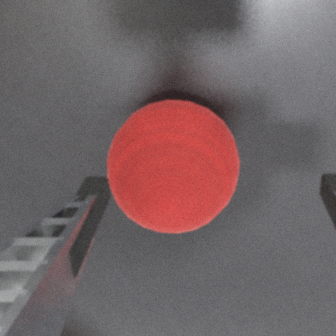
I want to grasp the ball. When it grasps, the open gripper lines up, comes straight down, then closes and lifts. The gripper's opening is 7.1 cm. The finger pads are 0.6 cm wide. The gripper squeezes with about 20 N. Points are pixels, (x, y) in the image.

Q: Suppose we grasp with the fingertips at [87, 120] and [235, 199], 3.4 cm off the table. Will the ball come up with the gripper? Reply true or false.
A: true
